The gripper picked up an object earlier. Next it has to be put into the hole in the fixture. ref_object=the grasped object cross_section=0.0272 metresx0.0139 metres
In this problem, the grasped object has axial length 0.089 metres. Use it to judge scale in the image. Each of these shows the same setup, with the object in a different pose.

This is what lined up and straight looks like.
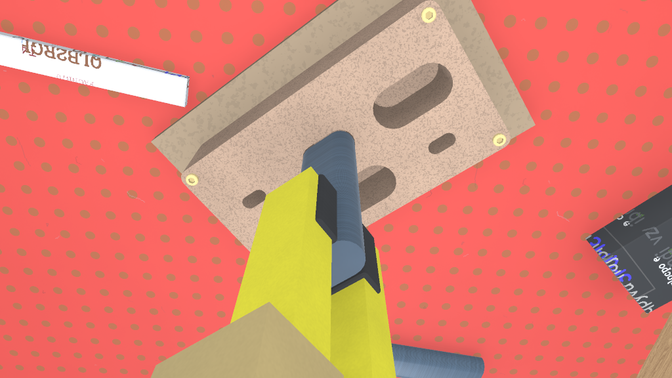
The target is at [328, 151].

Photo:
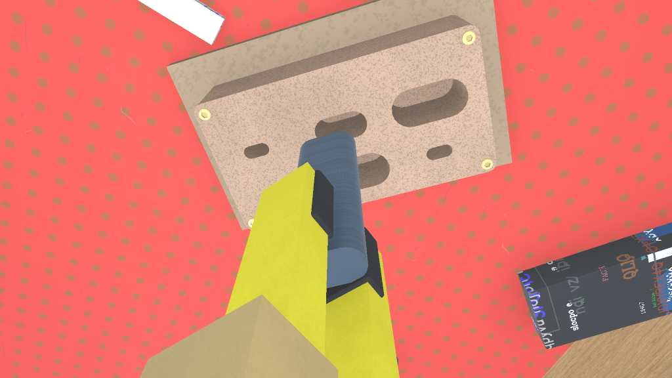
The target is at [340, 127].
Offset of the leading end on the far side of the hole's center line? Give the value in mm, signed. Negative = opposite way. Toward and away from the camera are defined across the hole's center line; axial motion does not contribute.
2.5
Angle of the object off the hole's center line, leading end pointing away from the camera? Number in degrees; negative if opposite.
-1
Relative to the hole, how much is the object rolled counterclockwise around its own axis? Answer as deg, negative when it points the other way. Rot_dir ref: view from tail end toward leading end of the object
1
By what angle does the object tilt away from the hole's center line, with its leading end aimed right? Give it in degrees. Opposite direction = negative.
0
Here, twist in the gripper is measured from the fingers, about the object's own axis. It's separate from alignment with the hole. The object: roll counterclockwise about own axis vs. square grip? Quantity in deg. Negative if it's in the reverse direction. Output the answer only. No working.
-18
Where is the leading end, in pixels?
[327, 148]

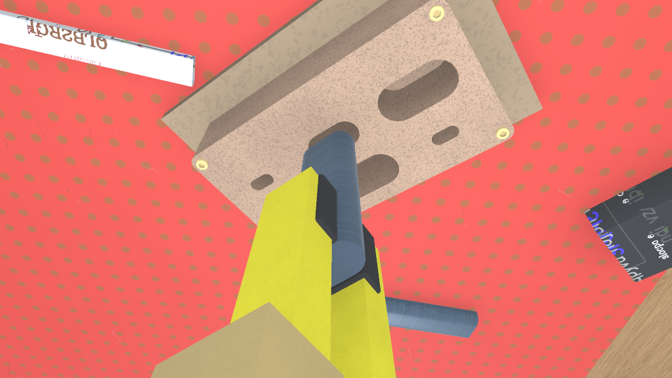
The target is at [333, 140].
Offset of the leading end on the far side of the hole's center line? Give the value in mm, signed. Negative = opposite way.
1.3
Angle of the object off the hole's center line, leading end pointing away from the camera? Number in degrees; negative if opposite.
10
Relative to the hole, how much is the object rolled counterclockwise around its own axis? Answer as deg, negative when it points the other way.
0
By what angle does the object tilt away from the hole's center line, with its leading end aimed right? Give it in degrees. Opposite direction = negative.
-1
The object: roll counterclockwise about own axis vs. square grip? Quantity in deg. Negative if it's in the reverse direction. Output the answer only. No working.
0
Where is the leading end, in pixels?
[328, 151]

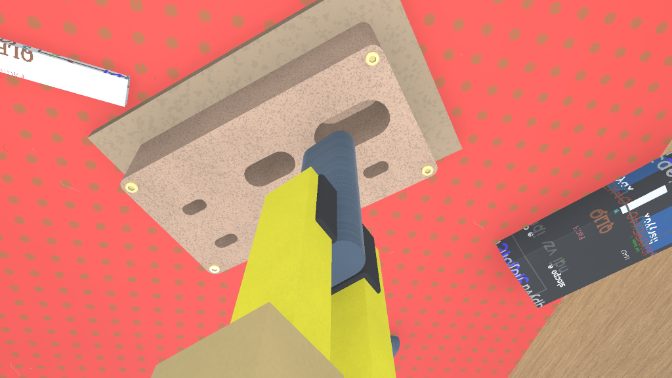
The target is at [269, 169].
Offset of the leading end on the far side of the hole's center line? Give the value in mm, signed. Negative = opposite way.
-13.7
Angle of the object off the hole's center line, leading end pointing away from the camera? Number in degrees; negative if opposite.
7
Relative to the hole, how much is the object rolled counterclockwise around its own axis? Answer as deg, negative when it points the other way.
7
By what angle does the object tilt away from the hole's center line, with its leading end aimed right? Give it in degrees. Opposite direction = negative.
5
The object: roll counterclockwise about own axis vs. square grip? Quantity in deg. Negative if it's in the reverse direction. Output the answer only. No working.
0
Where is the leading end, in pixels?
[328, 151]
